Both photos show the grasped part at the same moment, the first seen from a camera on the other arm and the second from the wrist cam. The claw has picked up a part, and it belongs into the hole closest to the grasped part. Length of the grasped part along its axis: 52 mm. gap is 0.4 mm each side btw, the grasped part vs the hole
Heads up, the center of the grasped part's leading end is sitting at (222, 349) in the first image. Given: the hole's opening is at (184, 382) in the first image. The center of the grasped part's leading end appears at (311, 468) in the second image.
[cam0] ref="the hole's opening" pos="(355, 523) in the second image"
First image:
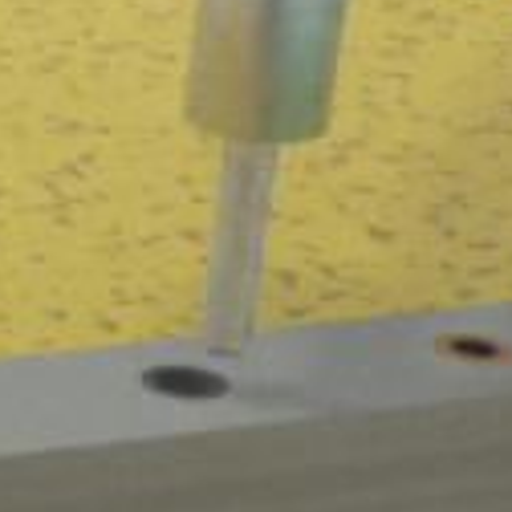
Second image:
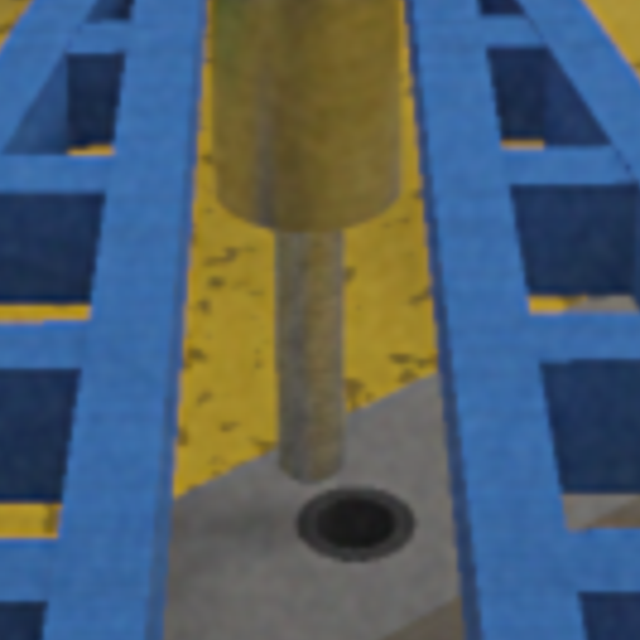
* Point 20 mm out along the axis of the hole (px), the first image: (218, 132)
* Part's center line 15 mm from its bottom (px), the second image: (308, 232)
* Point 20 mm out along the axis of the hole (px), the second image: (353, 209)
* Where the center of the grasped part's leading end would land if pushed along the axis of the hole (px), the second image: (312, 519)
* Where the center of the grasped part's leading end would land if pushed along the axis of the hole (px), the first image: (216, 389)
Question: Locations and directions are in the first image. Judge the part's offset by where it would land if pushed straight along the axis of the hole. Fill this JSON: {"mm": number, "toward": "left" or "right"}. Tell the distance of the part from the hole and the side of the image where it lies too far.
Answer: {"mm": 2, "toward": "right"}
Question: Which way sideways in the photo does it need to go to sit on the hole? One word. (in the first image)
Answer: left
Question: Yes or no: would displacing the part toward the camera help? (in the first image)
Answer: No
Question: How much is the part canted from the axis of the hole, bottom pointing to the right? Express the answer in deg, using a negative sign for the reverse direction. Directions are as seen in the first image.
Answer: 0
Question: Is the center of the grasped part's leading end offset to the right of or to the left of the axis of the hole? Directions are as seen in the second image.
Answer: Left
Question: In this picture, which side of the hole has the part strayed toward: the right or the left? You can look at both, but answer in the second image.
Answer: It has strayed toward the left.
